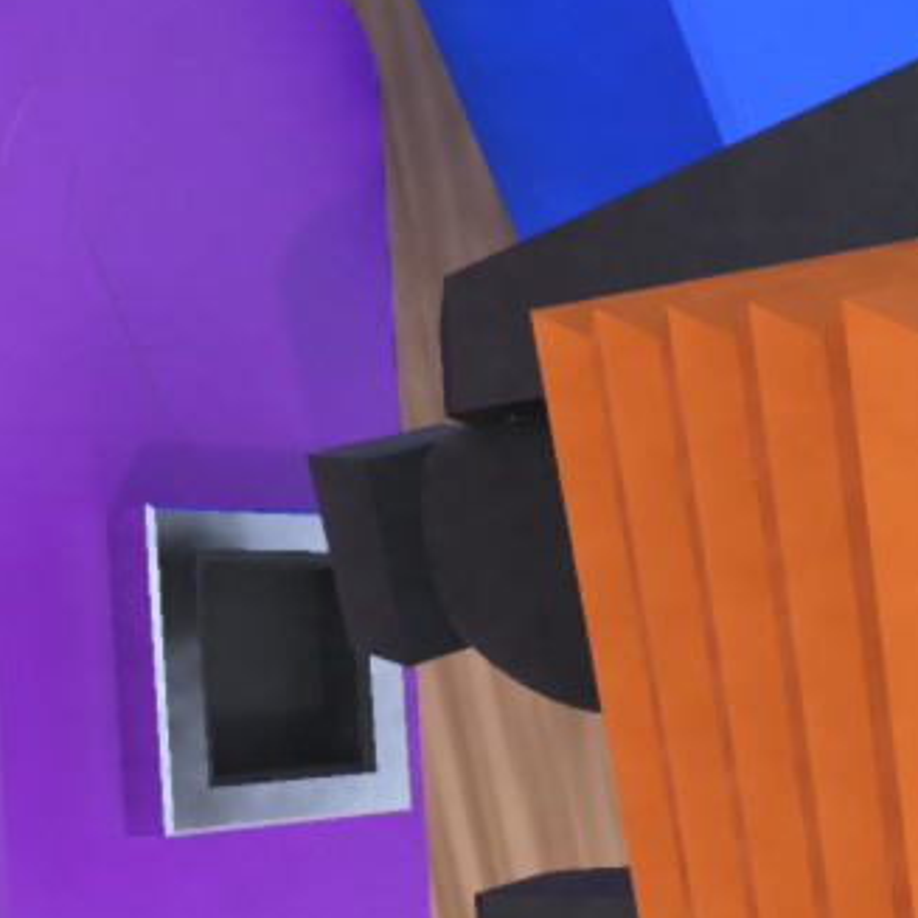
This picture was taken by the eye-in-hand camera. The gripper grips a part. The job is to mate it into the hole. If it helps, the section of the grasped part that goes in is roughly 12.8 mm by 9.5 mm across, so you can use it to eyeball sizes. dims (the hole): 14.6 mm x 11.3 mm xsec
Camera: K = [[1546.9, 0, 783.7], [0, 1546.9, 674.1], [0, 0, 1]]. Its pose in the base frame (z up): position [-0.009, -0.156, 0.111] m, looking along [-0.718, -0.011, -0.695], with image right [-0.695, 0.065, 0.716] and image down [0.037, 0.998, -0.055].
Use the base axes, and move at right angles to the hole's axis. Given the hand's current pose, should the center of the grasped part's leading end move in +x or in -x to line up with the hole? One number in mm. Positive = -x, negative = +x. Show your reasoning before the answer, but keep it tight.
Move down in the image ≈ 7.5 mm, along [-0.15, 0.99, 0.00]
Move away from the camera ≈ -2.7 mm, along [-0.99, -0.15, 0.00]
x: 7.5 × -0.15 + -2.7 × -0.99 = 1.5 mm
So: -1.5
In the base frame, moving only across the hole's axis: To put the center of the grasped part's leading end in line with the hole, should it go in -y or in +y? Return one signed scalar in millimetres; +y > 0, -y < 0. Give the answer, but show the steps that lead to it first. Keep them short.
Move down in the image ≈ 7.5 mm, along [-0.15, 0.99, 0.00]
Move away from the camera ≈ -2.7 mm, along [-0.99, -0.15, 0.00]
y: 7.5 × 0.99 + -2.7 × -0.15 = 7.8 mm
So: 7.8
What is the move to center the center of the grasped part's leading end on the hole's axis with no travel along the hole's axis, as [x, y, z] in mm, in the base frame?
[1.6, 7.9, 0.0]
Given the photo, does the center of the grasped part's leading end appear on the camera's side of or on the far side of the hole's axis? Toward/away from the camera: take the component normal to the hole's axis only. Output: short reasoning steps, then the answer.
Tip at (392, 534), hole at (289, 665)
Gap along the axis ≈ 11.6 mm
Pushed straight in, it lands at (303, 553)
Its miss has a component of 35.7 px away from the camera
Scale that way ≈ 13.0 px/mm
Offset = 35.7 / 13.0 = 2.7 mm
So: Far side
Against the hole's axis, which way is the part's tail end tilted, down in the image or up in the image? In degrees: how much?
Down, 11°
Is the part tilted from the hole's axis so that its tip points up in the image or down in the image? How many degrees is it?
Up, 11°
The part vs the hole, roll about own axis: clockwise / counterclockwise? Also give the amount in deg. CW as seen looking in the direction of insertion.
Counterclockwise, 16°
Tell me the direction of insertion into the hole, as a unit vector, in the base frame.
[0.00, 0.00, -1.00]
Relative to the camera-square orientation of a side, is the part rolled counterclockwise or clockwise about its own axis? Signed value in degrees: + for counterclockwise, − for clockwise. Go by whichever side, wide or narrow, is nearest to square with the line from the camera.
24
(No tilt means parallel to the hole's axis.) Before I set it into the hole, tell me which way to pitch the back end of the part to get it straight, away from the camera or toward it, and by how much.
Away from the camera by 7°
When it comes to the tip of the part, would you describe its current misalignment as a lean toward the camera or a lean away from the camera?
Away
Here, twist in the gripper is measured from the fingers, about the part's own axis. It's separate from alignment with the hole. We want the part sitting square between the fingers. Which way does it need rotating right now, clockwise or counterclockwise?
It needs rotating clockwise, by 15°.
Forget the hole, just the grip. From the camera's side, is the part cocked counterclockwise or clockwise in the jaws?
counterclockwise
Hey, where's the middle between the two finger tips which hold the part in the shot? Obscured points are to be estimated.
(497, 655)
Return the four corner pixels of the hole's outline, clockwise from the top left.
(205, 559), (355, 562), (367, 763), (218, 776)
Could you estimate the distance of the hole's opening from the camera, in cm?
11.4 cm
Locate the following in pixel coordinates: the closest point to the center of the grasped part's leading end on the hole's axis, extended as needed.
(377, 654)
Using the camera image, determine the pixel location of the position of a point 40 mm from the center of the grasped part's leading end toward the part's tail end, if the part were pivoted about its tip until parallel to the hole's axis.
(846, 435)
